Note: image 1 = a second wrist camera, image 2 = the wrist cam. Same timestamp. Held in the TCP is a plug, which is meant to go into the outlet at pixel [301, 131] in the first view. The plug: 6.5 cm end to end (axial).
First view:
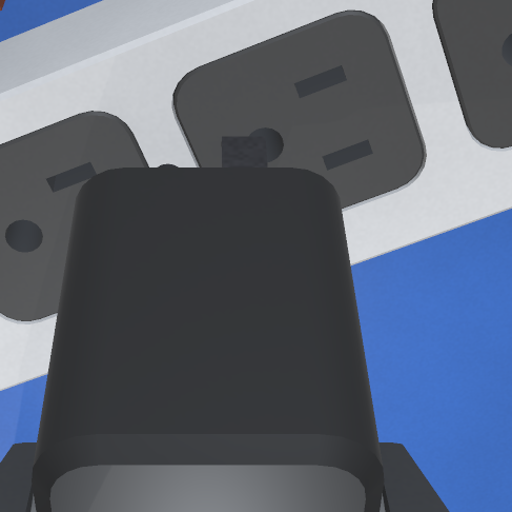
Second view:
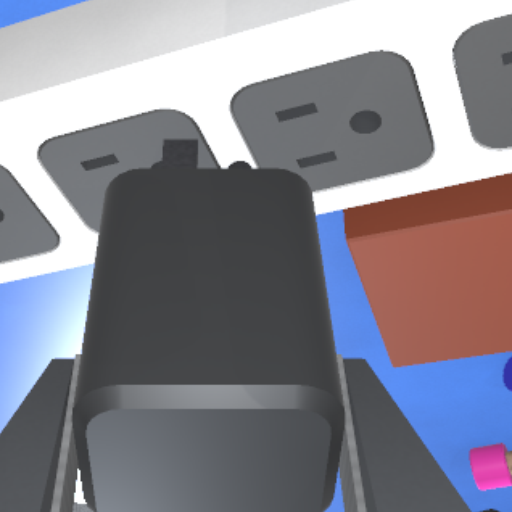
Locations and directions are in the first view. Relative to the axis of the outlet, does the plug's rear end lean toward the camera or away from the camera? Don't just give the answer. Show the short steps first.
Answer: If it were straight, the plug would be seen about 27° from end-on
It's seen about 35° from end-on
Its rear end leans 35 - 27 = 8° away from the camera, so its tip points toward the camera
=> Away
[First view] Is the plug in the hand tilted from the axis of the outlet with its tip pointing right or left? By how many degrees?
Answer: Right, 4°
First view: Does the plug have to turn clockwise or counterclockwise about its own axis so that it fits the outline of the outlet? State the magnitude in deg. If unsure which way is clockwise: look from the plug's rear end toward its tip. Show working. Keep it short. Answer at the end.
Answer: Across its tip, its midline runs from (152, 175) to (263, 175)
Matched to the outlet, that would run from (156, 191) to (259, 158)
So it's rolled about 21° clockwise
=> Counterclockwise, 21°
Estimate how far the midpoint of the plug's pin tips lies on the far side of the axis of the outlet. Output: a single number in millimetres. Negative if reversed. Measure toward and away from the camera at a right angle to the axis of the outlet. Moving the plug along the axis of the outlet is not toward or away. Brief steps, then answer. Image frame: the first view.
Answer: The first view: tip at (207, 175), outlet at (301, 131)
The second view: tip at (208, 169), outlet at (137, 178)
Let g be the gap along the axis, d the offset away from the first view's camera, and s the offset to the right in the first view
s ≈ -14.8 mm
In the first view it looks 2.2 mm out along the axis: 0.43 g + 0.9 d + 0.09 s = 2.2
In the second view it looks -3.5 mm out along the axis: 0.73 g - 0.64 d + 0.24 s = -3.5
Solving: g = 2.5 mm, d = 2.7 mm
=> 2.7
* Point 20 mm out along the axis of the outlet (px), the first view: (320, 194)
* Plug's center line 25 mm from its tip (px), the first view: (207, 286)
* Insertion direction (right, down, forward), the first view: [-0.05, -0.48, 0.87]
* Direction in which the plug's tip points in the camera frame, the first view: [0.00, -0.61, 0.79]
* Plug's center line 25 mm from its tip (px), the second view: (208, 260)
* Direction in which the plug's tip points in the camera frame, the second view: [0.00, -0.61, 0.79]
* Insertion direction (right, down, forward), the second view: [0.05, -0.72, 0.69]
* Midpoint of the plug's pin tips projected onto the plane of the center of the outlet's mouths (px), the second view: (209, 160)
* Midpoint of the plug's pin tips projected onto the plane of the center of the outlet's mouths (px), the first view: (207, 167)
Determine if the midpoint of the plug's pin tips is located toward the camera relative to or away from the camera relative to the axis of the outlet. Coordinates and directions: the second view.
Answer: Toward
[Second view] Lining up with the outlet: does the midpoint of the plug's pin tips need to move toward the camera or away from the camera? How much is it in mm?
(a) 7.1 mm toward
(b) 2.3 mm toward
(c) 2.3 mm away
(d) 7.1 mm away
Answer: d
